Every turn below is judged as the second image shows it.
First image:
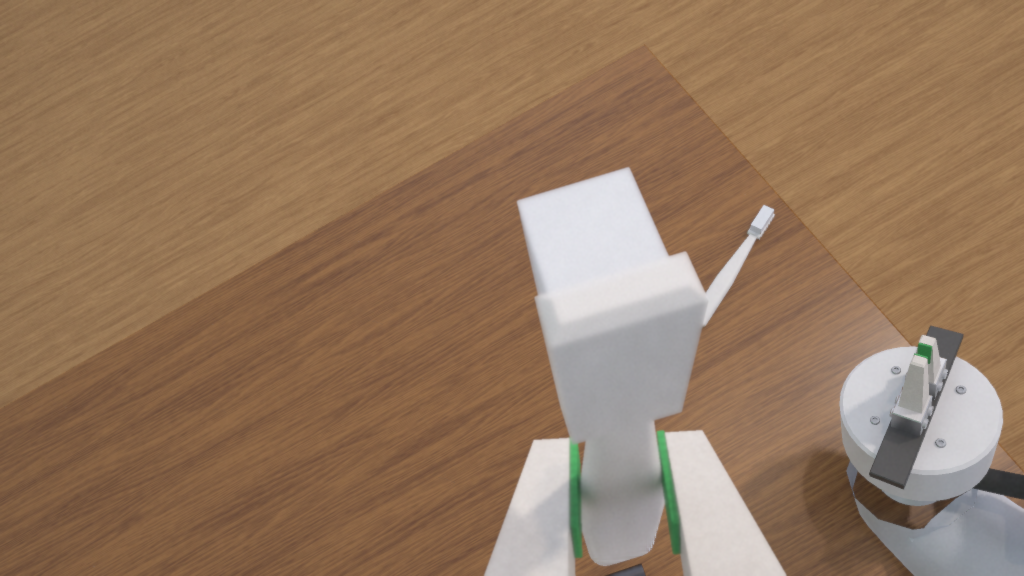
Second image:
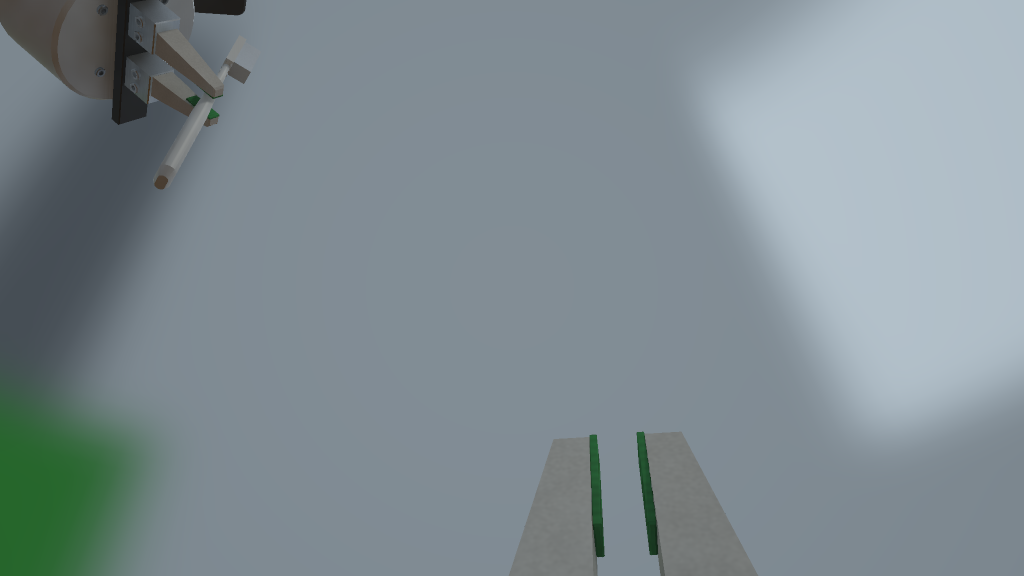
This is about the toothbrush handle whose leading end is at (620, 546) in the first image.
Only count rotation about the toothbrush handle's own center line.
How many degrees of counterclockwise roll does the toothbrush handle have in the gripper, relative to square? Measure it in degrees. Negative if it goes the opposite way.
-14
